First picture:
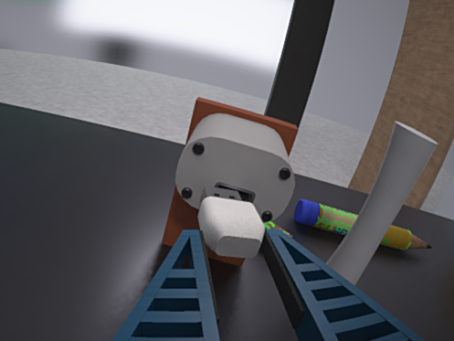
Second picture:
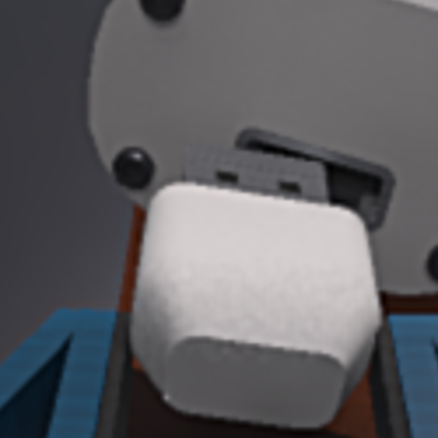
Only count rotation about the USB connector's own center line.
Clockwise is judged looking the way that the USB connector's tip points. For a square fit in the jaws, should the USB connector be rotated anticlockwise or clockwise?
Anticlockwise

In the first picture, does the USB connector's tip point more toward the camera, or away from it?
Away

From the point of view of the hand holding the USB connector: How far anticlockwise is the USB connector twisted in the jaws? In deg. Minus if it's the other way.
-9
